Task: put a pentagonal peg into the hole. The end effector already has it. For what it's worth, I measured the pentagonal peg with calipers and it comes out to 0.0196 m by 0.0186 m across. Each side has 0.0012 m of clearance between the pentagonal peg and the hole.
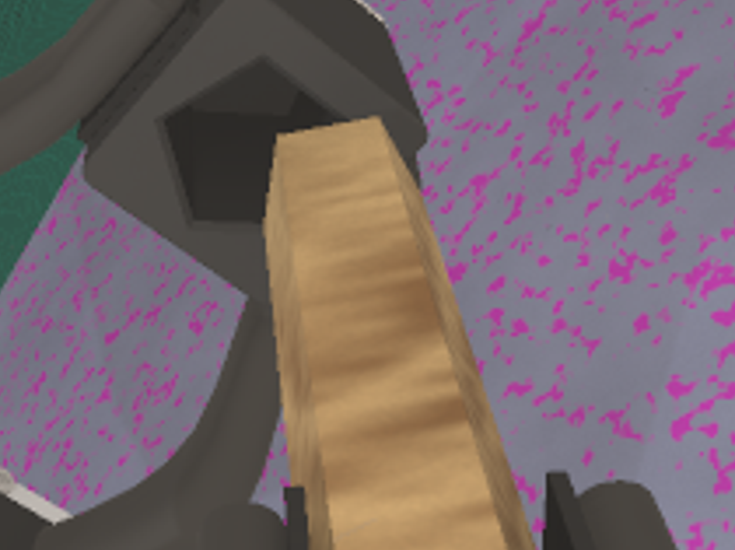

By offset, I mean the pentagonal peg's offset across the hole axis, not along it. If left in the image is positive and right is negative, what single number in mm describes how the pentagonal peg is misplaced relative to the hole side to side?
-9.1 mm

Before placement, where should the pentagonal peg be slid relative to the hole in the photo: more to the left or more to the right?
It should be slid more to the left.

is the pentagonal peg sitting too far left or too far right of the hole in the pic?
too far right

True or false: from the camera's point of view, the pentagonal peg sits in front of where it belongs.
False

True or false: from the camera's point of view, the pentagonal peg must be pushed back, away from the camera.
False

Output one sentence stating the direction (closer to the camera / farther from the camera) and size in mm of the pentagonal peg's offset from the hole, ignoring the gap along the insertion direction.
The pentagonal peg is 5.6 mm farther from the camera.

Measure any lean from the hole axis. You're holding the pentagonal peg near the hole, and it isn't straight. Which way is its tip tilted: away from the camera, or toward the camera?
toward

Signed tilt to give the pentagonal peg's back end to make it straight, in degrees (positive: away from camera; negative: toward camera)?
-2°

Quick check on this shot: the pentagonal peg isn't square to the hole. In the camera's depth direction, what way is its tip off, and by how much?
Toward the camera, 2°

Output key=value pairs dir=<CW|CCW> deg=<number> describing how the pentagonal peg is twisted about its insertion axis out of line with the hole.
dir=CW deg=21
